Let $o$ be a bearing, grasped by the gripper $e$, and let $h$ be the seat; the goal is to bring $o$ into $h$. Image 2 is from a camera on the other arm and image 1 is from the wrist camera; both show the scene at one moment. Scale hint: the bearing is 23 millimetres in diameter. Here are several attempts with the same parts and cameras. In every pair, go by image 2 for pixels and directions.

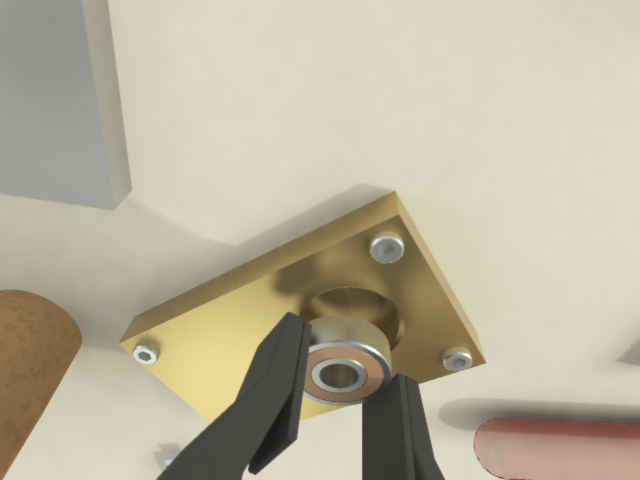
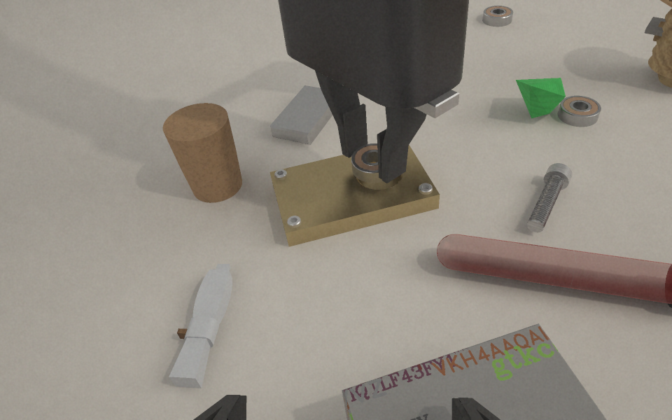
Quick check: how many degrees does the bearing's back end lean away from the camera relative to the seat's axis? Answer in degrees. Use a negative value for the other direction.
-3
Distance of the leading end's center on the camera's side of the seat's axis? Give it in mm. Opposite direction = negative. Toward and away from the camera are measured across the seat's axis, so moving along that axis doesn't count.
1.2
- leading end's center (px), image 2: (373, 167)
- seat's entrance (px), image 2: (379, 173)
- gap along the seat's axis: 5.5 mm

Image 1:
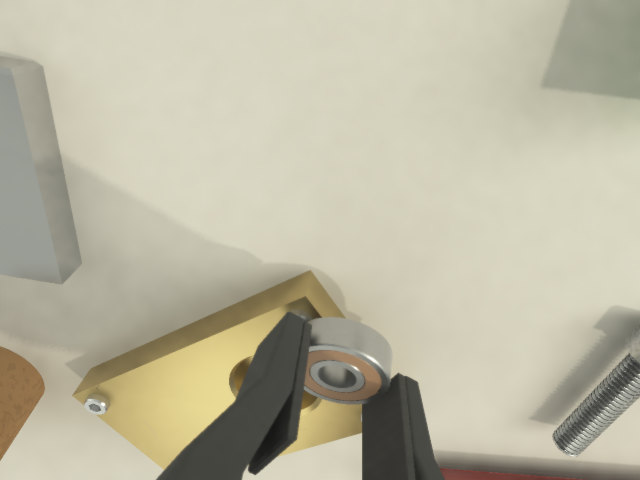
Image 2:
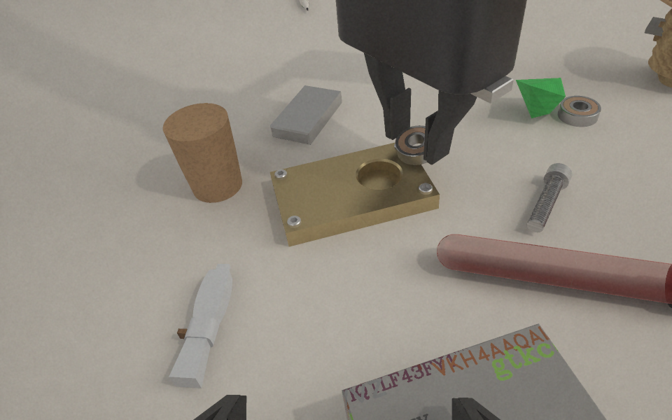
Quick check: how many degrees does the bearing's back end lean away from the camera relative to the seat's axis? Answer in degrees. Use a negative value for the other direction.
-8
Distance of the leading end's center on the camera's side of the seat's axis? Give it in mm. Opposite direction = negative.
-15.7
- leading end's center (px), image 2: (417, 149)
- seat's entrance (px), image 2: (379, 173)
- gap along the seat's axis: 3.7 mm
